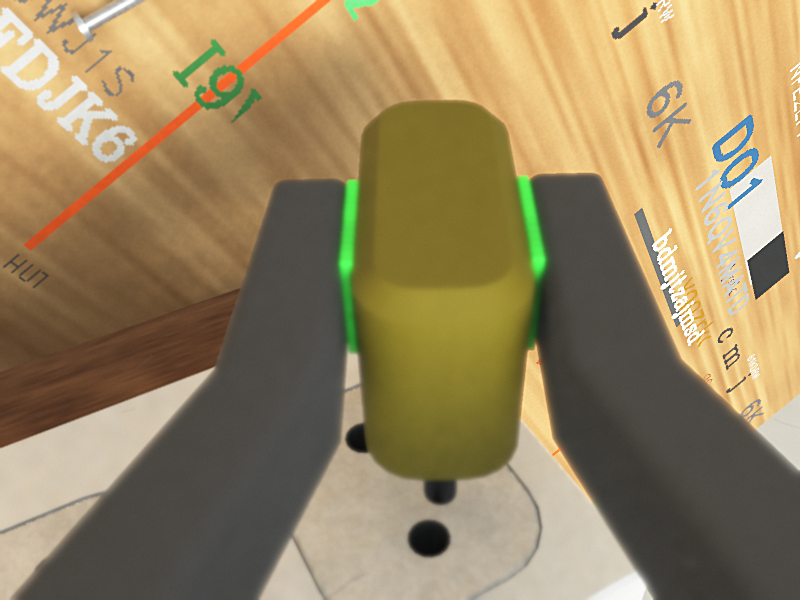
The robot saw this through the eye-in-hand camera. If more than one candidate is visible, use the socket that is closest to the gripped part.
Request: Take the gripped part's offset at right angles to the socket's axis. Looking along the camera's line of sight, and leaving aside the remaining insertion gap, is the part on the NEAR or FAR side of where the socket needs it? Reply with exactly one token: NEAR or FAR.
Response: FAR
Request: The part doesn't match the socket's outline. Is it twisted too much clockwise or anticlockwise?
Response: clockwise
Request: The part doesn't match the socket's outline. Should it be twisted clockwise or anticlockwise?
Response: anticlockwise
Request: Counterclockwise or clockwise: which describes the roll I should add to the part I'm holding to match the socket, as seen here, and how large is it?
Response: Counterclockwise, 28°.
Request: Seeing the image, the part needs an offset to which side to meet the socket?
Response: The left
